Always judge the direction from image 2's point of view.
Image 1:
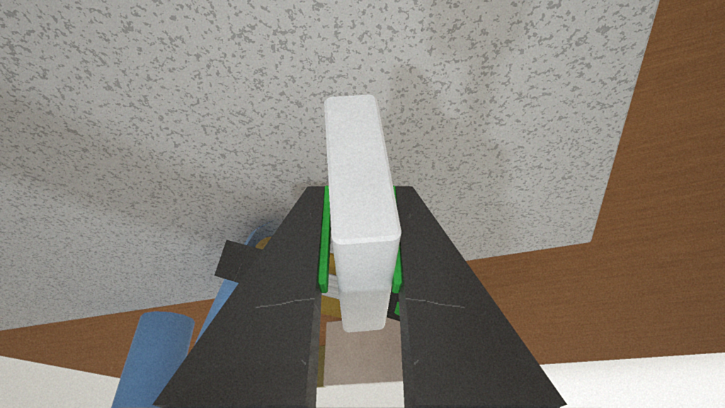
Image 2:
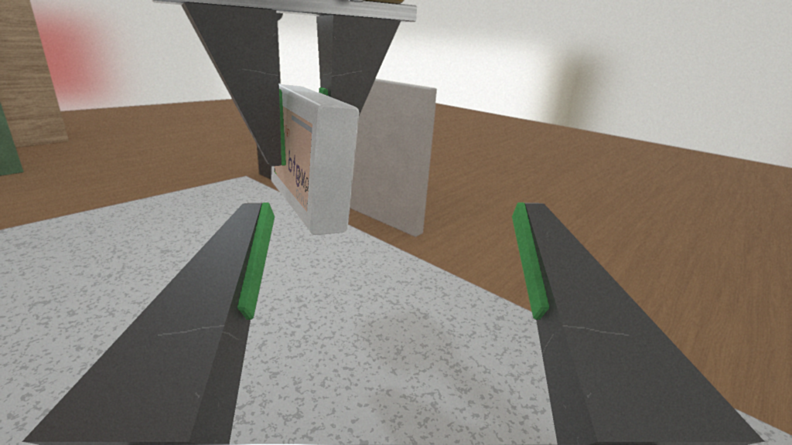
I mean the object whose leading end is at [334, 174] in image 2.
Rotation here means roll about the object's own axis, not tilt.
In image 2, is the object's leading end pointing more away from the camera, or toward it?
toward
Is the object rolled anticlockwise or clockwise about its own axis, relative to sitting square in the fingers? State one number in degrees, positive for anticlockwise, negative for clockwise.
-5
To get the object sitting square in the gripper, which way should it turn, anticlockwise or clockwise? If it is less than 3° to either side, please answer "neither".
anticlockwise
